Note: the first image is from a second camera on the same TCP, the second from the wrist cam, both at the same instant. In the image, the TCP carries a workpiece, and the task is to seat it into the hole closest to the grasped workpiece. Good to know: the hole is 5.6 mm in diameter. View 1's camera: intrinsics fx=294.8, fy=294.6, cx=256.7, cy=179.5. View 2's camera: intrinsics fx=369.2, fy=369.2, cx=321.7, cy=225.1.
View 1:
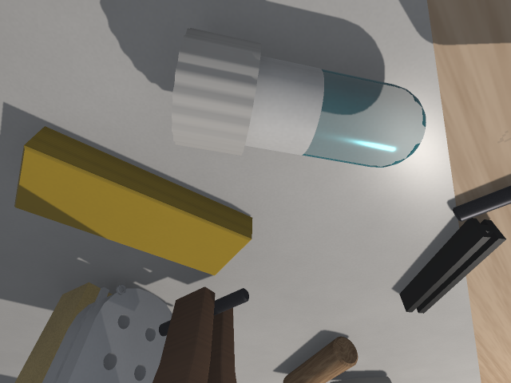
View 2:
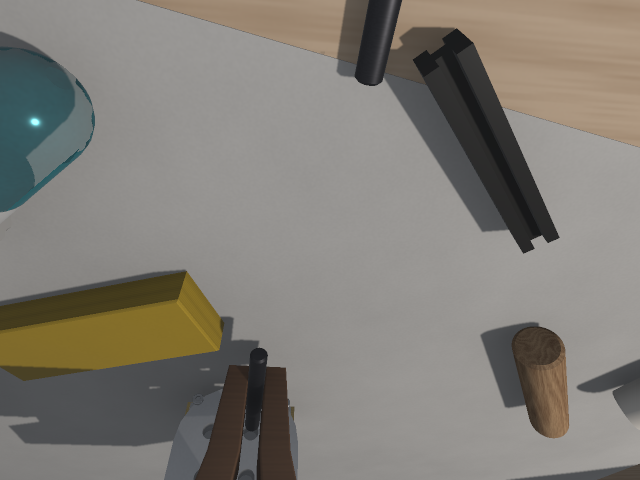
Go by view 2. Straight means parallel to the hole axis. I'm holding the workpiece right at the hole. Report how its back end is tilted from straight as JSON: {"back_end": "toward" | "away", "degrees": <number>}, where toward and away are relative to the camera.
{"back_end": "away", "degrees": 4}
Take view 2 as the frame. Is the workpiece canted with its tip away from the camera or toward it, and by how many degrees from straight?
Tip toward the camera, 4°
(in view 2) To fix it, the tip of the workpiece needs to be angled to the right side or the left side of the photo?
It needs to be angled to the left side.
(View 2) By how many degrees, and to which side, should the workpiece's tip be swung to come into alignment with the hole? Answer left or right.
2 degrees, left
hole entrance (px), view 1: (150, 334)
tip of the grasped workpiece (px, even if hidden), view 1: (162, 330)
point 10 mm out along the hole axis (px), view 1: (167, 328)
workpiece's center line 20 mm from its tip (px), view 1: (197, 315)
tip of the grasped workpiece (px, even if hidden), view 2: (252, 424)
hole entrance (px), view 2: (250, 432)
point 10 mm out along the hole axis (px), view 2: (252, 421)
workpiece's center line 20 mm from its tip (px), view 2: (254, 396)
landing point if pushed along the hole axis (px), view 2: (250, 432)
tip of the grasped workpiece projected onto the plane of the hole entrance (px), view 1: (150, 334)
